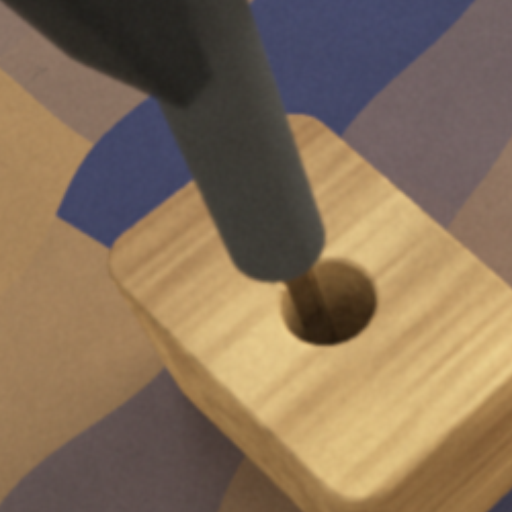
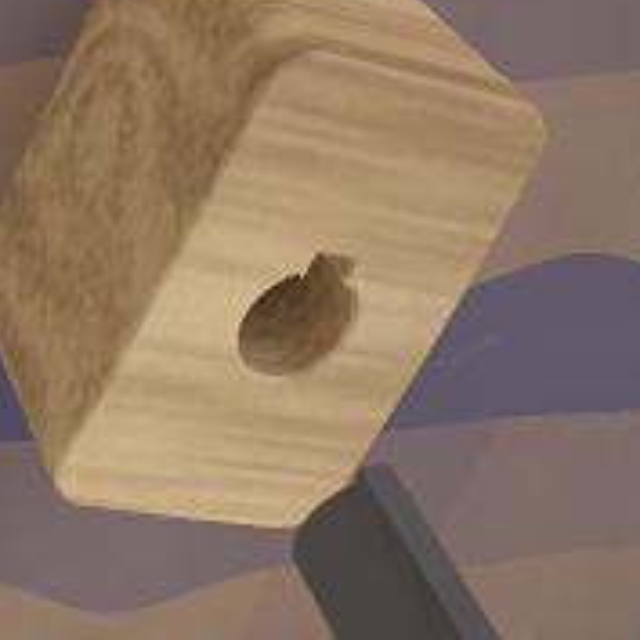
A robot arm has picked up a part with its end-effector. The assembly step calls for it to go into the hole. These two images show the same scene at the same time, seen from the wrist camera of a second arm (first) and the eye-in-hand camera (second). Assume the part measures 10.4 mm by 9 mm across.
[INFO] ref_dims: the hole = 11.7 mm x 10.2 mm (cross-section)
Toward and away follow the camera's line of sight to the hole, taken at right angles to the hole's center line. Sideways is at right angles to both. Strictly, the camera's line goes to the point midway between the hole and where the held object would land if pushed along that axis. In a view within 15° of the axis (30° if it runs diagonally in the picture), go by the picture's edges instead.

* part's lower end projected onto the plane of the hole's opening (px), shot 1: [317, 341]
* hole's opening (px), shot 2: [297, 327]
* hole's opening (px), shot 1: [327, 301]
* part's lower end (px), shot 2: [348, 525]

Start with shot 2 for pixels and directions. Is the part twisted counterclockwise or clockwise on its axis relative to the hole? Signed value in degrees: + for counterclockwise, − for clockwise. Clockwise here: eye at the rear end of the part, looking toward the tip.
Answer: 17
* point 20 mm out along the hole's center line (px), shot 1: [292, 205]
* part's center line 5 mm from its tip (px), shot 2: [376, 573]
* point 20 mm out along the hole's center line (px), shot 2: [404, 489]
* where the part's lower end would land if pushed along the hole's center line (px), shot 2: [242, 348]
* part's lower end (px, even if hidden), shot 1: [277, 243]
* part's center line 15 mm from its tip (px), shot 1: [242, 155]

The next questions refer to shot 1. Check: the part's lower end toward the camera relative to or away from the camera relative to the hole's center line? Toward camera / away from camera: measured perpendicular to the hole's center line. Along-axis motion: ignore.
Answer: toward

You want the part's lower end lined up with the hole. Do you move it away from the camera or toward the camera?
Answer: away
